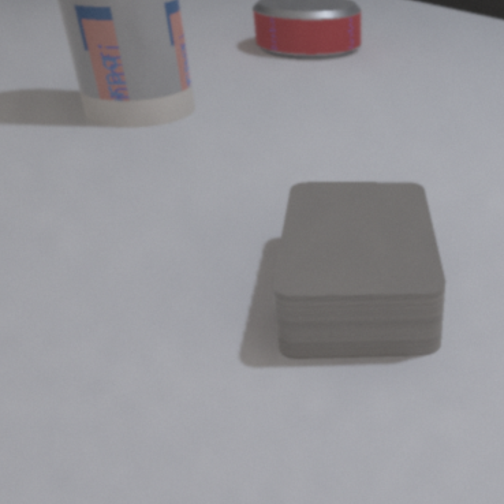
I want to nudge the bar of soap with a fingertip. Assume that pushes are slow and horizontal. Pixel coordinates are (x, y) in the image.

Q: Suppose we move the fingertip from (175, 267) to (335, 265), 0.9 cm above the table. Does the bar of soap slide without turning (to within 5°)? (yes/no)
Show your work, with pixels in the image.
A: In the image, it goes mostly right.
The center of mass is at (359, 259). Projected to the push's height, it's at (359, 265).
The push's line passes through the center of mass.
Pushing right, through the center of mass, slides it with almost no turn.
Answer: yes
